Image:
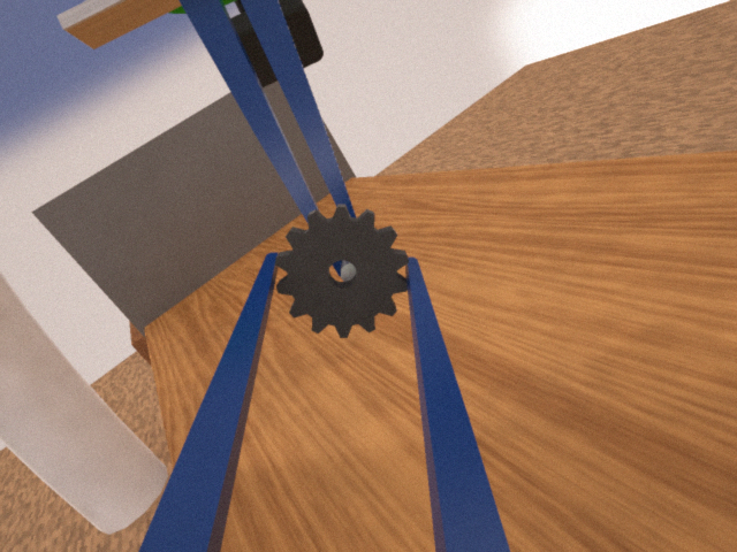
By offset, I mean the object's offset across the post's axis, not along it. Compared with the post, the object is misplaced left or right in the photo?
Left
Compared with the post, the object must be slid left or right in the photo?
Right
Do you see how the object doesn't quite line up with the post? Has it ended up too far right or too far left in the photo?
It's ended up too far left.
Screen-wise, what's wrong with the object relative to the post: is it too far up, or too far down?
It's too far up on the screen.
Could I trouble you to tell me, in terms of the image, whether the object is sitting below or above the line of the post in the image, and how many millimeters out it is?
Above, 2.1 mm
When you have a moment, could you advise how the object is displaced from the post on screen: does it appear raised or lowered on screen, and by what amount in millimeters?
Raised, 2.1 mm
